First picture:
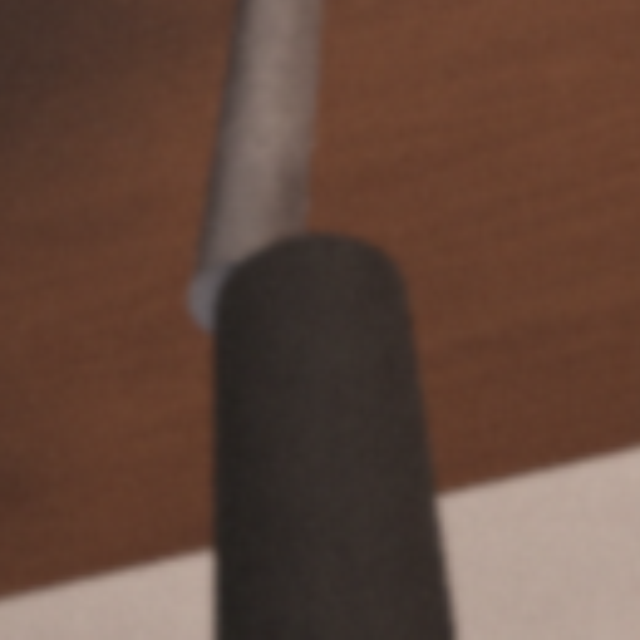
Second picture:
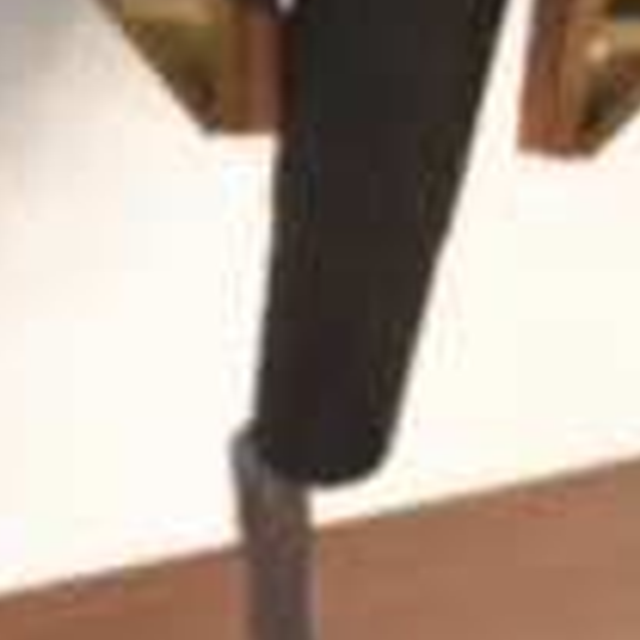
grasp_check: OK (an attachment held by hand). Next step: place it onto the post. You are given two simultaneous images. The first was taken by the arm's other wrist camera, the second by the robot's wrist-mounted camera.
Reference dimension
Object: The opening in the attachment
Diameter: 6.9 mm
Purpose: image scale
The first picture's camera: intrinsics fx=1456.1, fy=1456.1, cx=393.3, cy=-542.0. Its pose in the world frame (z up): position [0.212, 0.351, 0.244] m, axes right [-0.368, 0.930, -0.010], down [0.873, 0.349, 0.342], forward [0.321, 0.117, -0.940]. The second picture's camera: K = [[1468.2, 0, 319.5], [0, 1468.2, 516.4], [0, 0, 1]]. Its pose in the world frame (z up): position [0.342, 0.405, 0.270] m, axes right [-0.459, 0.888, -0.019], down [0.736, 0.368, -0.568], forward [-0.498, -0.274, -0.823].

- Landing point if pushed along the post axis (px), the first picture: (311,290)
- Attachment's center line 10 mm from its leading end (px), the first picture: (323,475)
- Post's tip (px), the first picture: (243,302)
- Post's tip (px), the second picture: (268,446)
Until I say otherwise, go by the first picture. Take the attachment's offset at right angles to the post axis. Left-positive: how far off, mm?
-3.8 mm
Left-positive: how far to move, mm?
3.8 mm
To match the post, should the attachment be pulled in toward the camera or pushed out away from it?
Pushed out
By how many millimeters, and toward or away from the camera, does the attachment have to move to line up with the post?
1.3 mm away from the camera.
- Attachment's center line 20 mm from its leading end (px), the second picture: (355,243)
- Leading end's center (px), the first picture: (310,302)
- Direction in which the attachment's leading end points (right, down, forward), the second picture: [-0.11, 0.56, 0.82]
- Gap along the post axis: 0.0008 m
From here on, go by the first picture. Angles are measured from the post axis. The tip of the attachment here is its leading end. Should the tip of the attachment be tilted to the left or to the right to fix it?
The tip should be tilted to the right.
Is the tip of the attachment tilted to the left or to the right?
The tip is tilted to the left.
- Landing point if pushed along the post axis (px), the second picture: (321,439)
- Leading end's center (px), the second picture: (321,432)
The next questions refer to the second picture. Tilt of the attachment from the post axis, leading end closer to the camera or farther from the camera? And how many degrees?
1 degree farther
